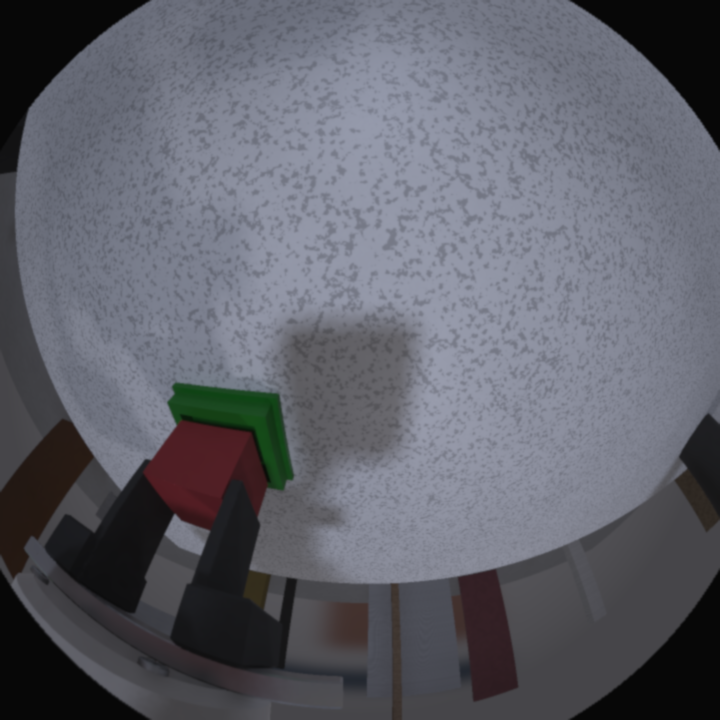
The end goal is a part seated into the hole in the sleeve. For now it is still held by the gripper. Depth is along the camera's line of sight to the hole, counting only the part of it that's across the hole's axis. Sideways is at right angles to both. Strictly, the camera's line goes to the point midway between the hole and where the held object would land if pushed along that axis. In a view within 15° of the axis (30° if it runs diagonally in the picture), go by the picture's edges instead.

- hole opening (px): (225, 451)
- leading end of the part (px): (224, 455)
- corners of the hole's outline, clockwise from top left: (179, 413), (254, 426), (271, 482), (205, 469)
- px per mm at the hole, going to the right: 2.8
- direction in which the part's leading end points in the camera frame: [0.03, -0.47, 0.88]
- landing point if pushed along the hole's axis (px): (226, 452)
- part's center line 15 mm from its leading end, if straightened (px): (208, 487)
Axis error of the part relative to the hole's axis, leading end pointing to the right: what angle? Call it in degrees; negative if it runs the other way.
0
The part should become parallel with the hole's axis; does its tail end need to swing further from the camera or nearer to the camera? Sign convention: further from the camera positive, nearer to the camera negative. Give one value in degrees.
0
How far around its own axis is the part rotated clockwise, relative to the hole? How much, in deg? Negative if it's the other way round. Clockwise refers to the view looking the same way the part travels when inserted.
0
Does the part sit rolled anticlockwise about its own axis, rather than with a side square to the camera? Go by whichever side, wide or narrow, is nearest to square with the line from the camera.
yes
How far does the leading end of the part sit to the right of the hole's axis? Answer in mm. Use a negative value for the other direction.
0.4
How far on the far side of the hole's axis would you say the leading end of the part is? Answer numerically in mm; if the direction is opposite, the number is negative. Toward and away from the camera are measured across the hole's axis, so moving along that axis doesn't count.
0.6
